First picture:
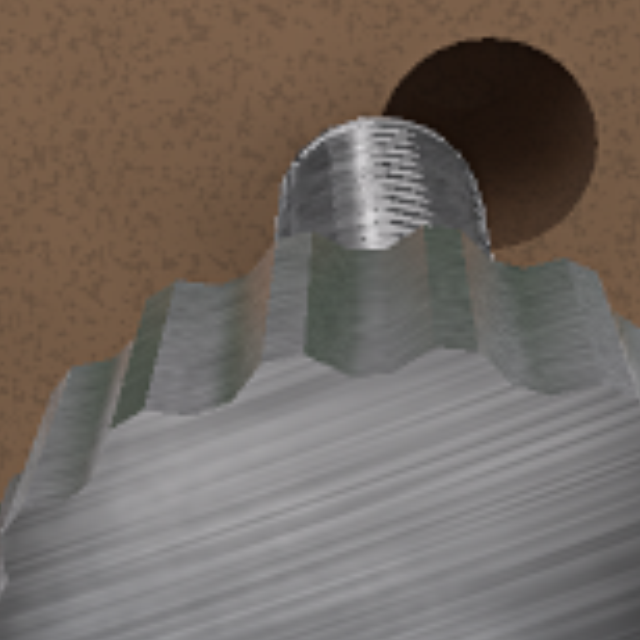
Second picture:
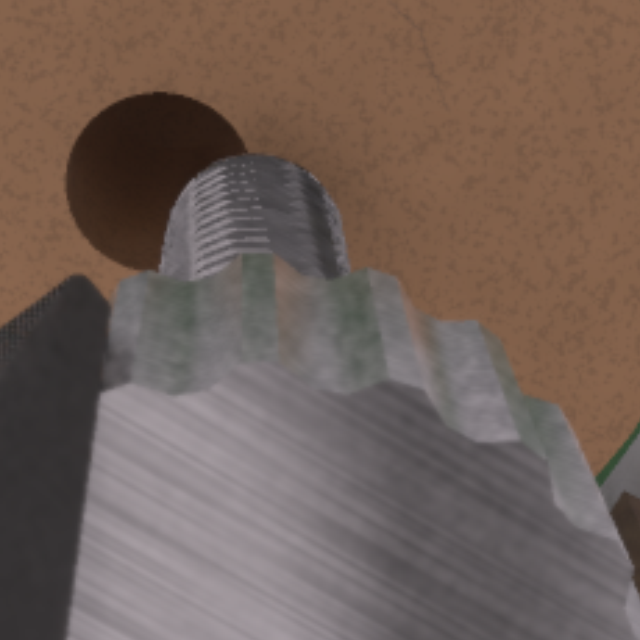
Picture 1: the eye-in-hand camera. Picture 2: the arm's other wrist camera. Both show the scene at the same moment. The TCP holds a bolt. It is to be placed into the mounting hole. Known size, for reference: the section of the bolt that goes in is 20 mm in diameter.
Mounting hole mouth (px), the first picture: (487, 145)
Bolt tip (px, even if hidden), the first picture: (380, 211)
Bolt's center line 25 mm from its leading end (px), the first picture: (382, 303)
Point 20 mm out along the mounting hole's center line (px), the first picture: (501, 208)
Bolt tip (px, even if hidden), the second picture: (254, 234)
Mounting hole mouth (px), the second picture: (159, 183)
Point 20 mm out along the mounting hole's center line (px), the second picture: (150, 240)
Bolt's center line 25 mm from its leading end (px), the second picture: (256, 314)
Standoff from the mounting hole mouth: 3.4 mm
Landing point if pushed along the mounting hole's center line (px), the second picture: (254, 224)
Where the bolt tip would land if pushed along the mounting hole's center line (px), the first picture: (379, 201)
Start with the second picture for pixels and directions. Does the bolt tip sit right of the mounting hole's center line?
Yes
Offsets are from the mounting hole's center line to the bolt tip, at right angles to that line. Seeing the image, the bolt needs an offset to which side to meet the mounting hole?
The left
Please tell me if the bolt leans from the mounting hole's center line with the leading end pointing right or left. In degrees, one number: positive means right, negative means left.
0
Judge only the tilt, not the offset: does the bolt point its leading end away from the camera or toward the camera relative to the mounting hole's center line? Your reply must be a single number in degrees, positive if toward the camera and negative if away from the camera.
0
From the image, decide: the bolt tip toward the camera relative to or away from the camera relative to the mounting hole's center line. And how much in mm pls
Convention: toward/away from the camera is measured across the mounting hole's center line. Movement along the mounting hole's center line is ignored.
4.1 mm away
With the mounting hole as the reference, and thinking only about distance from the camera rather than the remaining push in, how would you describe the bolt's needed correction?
Closer to the camera
